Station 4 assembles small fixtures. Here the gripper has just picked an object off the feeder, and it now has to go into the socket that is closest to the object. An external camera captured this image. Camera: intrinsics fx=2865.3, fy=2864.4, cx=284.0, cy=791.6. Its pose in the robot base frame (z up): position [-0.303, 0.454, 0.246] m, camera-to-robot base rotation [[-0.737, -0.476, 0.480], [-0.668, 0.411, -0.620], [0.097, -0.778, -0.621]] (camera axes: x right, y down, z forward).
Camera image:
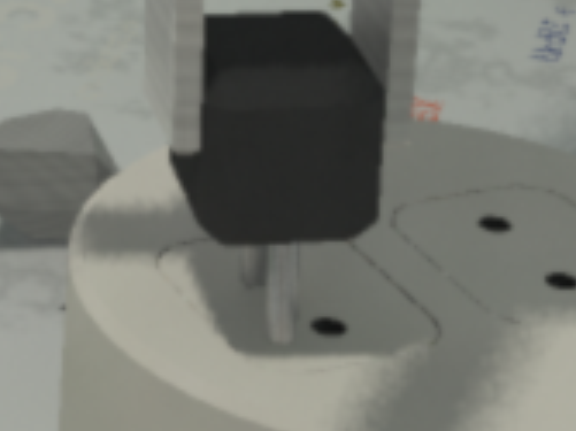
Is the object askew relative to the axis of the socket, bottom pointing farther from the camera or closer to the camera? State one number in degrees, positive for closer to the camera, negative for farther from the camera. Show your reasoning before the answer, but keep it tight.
If it were straight, the object would be seen about 61° from end-on
It's seen about 65° from end-on
Its tail end leans 65 - 61 = 4° farther from the camera, so its bottom points closer to the camera
=> 4

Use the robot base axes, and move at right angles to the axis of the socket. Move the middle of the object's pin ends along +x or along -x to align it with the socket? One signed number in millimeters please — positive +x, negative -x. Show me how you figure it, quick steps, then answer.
Move right ≈ 4.0 mm, along [-0.78, -0.63, 0.00]
Move farther from the camera ≈ 7.3 mm, along [0.63, -0.78, 0.00]
x: 4.0 × -0.78 + 7.3 × 0.63 = 1.5 mm
=> 1.5

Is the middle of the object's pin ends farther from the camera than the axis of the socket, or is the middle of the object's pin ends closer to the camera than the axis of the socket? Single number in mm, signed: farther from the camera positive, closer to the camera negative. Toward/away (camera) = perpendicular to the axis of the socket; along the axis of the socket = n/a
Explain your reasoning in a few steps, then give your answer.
Bottom at (267, 311), socket at (296, 296)
Gap along the axis ≈ 1.1 mm
Pushed straight in, it lands at (266, 317)
Its miss has a component of 24.7 px closer to the camera
Scale that way ≈ 3.36 px/mm
Offset = 24.7 / 3.36 = 7.4 mm
=> -7.4

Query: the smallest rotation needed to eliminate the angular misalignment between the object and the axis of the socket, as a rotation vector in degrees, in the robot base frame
[-1, -5, 0]

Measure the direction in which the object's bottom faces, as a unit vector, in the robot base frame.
[-0.09, 0.01, -1.00]

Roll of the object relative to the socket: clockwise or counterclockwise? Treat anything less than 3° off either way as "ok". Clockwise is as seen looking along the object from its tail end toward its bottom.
clockwise

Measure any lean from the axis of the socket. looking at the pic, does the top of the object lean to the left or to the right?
left

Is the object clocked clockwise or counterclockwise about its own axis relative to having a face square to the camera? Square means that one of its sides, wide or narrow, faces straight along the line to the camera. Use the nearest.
counterclockwise

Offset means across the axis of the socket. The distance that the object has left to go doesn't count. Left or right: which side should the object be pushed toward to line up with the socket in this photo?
right

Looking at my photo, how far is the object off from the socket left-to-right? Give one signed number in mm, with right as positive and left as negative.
-4.0 mm
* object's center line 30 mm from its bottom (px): (274, 112)
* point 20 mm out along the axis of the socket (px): (310, 171)
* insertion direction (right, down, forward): [-0.10, 0.78, 0.62]
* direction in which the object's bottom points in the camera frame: [-0.03, 0.82, 0.57]
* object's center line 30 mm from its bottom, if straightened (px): (288, 119)
